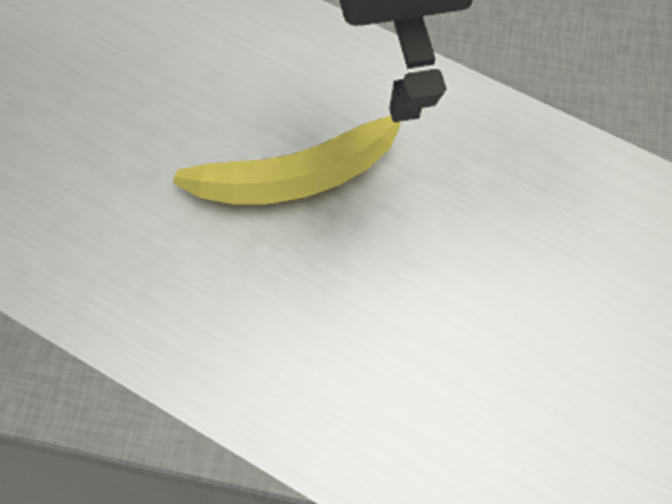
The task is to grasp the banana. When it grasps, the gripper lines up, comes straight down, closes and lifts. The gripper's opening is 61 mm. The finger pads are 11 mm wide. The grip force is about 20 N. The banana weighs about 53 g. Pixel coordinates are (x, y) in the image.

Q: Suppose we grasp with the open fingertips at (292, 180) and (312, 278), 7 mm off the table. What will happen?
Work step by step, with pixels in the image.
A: Way in: a finger hits the banana at (297, 165).
Answer: A finger hits the banana on the way in.
